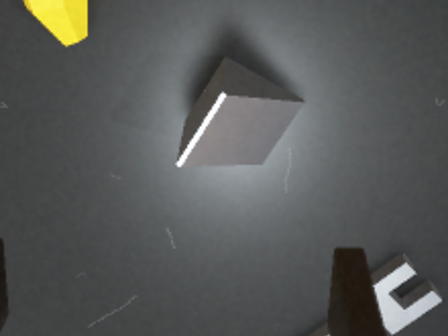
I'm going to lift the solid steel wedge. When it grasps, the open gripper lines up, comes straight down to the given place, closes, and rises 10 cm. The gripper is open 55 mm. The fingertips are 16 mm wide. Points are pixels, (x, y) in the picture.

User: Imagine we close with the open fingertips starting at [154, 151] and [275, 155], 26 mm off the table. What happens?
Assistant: It swings in the fingers, since they grip too far from its center of mass.
